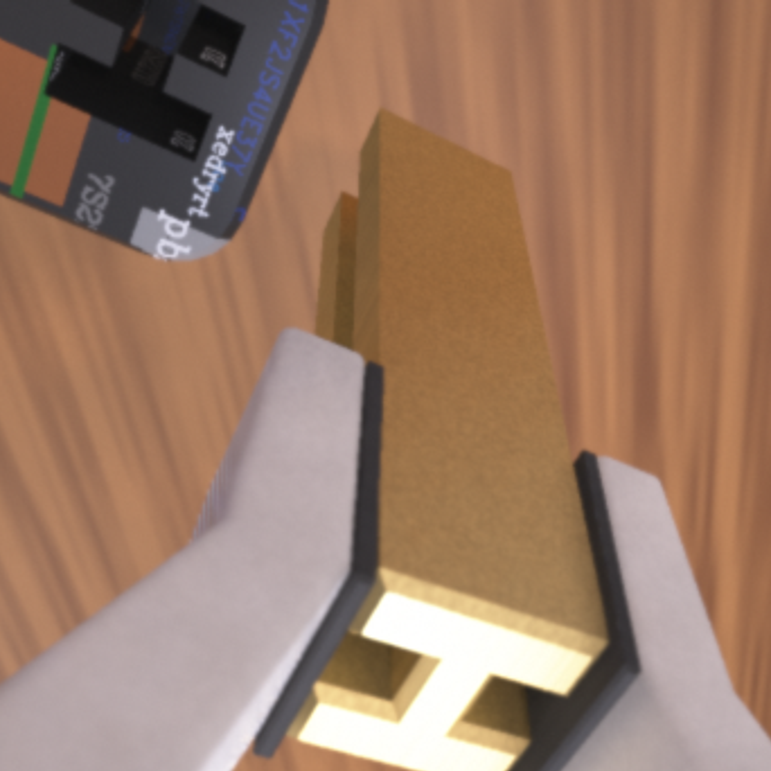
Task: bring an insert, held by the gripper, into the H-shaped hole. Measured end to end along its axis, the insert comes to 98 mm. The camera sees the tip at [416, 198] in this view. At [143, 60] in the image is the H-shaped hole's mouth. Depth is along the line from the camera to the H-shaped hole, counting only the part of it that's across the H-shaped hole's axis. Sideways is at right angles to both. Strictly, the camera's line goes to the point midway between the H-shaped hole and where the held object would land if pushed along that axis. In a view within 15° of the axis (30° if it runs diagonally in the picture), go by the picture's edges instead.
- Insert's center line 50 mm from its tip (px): [426, 383]
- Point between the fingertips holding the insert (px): [439, 488]
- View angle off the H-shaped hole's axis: 20.8 degrees
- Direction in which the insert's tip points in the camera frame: [-0.11, -0.64, 0.76]
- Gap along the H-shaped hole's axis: 4.2 mm
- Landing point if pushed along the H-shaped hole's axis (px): [416, 186]
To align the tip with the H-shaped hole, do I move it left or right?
Left
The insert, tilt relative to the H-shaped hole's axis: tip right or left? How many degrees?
Left, 1.2 degrees
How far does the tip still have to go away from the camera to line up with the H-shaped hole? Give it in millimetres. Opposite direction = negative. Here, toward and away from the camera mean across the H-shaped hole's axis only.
-6.0
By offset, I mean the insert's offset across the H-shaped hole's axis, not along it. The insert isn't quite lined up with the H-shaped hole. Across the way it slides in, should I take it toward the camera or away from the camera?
toward
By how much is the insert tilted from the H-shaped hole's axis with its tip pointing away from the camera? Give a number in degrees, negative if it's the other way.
-0.7
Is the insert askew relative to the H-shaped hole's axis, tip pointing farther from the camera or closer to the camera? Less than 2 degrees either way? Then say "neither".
neither
